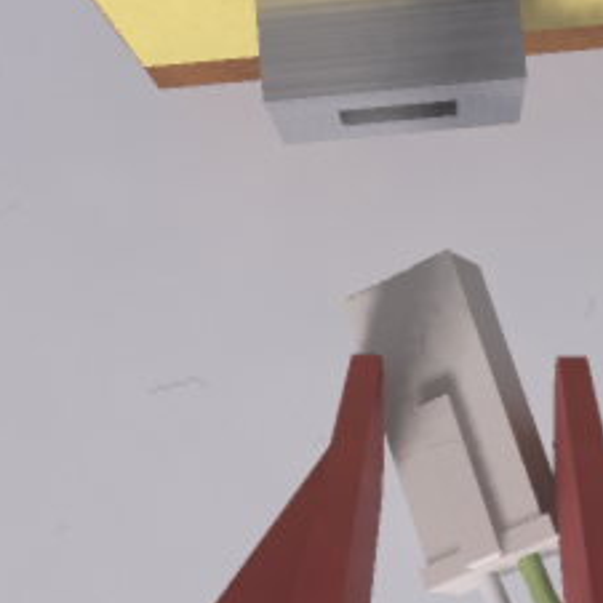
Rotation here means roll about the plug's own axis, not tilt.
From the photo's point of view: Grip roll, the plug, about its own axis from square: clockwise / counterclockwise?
counterclockwise

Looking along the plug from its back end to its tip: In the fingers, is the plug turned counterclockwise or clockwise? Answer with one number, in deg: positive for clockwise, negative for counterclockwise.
-26

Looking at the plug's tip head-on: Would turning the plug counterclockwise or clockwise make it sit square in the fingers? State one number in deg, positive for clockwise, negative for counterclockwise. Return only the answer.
-26
